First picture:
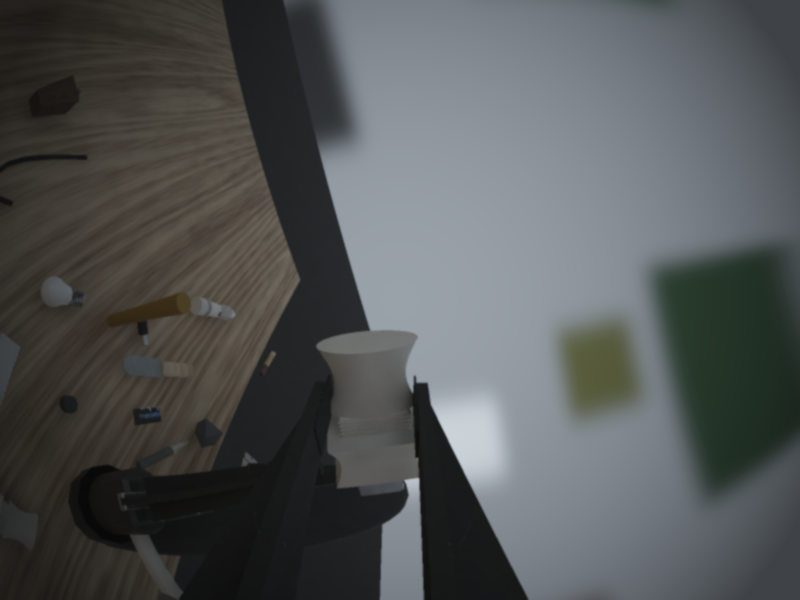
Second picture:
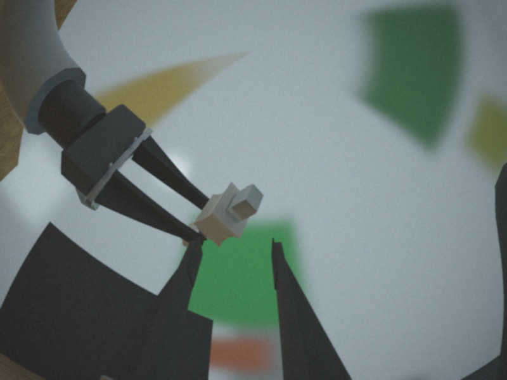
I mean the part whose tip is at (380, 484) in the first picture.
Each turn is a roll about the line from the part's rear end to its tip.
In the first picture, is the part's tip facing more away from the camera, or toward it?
Away

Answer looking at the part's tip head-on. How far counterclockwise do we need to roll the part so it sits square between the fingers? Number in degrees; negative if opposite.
10

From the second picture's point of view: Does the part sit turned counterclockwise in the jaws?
No
